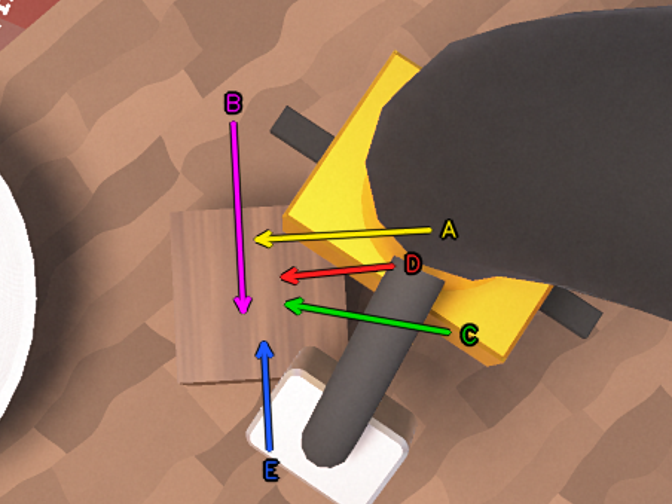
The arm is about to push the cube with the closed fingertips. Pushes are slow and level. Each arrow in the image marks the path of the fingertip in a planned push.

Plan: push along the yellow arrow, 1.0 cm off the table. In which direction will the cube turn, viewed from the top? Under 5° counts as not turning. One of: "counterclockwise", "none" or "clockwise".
counterclockwise
